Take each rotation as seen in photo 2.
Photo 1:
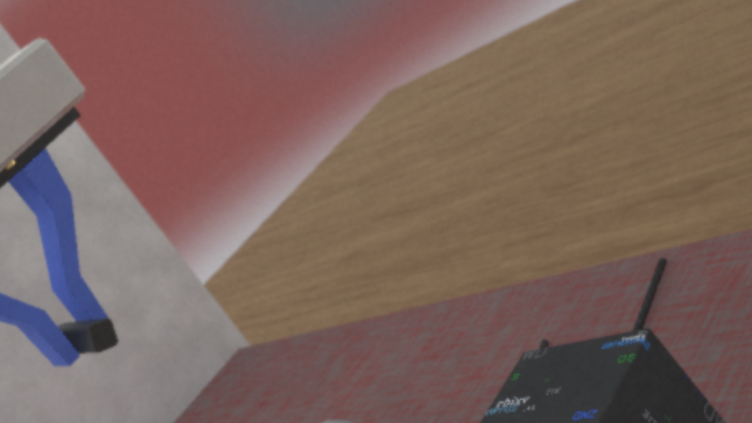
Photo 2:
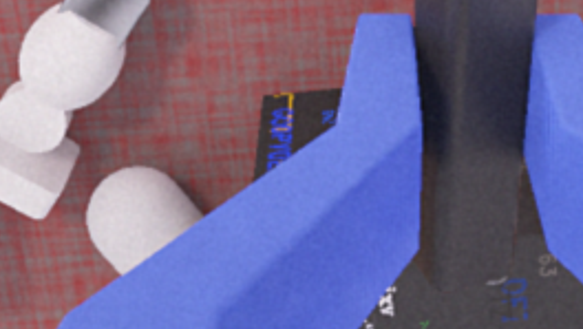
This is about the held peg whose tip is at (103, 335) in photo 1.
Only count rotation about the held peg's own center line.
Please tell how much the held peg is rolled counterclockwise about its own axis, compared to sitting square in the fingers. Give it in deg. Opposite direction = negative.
22
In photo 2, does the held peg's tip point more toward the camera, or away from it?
Away
